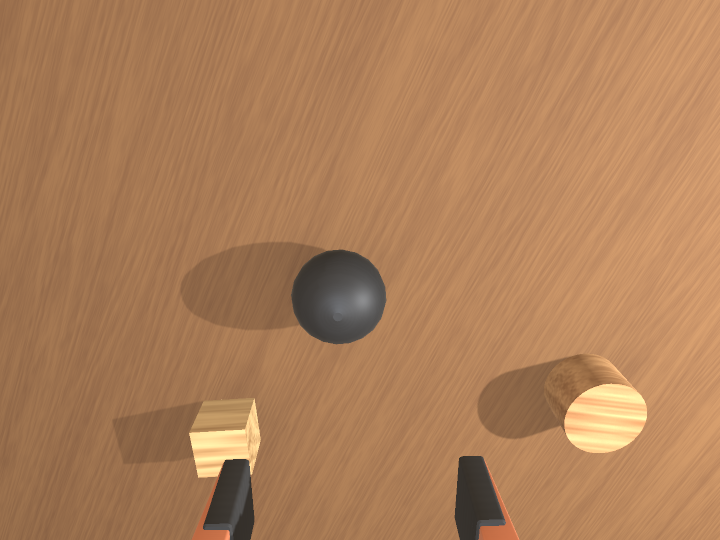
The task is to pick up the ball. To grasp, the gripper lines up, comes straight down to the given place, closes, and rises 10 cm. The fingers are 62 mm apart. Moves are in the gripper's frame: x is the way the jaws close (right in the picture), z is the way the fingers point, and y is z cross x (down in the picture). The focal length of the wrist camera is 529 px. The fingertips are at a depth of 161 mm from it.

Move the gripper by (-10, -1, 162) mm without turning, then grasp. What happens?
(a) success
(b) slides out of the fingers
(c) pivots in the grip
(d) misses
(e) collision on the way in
a

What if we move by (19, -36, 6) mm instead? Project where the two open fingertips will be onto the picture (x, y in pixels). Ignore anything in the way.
(311, 377) and (523, 374)

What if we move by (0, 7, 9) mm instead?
(258, 487) and (450, 484)
